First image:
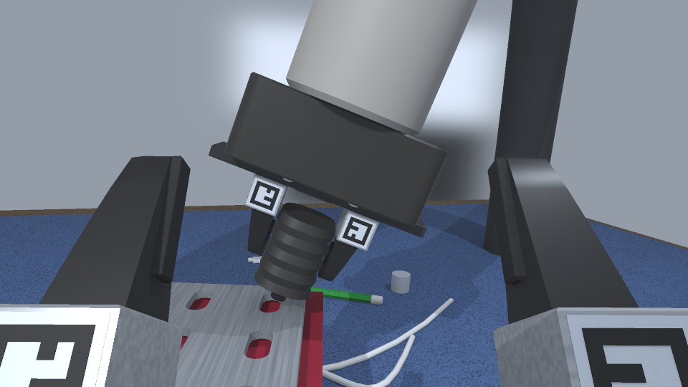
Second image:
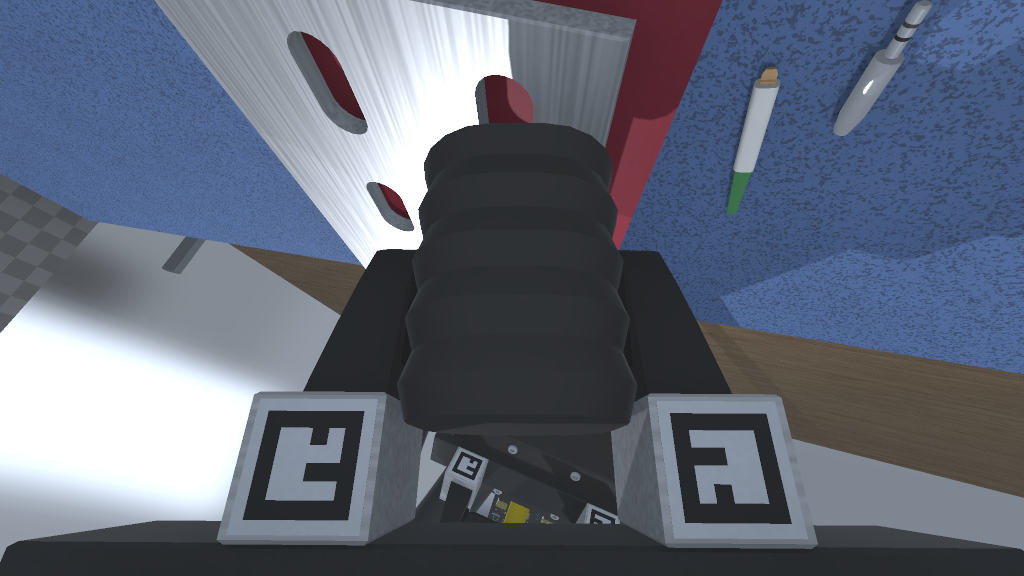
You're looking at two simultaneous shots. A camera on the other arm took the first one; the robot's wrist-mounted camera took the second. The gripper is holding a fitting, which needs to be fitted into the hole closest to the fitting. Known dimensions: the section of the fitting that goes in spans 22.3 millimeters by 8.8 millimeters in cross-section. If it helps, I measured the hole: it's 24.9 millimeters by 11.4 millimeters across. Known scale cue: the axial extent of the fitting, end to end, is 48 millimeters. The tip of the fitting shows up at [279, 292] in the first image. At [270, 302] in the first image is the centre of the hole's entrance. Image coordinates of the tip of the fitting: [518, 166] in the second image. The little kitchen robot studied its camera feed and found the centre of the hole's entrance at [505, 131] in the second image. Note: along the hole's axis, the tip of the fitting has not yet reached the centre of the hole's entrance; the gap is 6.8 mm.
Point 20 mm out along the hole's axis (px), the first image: [271, 269]
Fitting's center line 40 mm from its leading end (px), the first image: [304, 228]
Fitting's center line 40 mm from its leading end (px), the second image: [517, 374]
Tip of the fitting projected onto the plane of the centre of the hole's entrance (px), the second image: [529, 141]
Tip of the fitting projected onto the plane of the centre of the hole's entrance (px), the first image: [279, 303]

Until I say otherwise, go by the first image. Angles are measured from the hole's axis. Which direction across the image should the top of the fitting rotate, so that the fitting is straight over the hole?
Left

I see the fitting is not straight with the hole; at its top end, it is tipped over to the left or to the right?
It is tipped to the right.

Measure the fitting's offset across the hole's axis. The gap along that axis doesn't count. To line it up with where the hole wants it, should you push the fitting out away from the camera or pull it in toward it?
Push out

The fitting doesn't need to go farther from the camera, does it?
Yes, it does.

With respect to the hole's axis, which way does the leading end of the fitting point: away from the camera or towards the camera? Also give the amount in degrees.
Away, 3°

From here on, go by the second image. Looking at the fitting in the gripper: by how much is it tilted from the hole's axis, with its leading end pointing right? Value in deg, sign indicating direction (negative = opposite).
-18
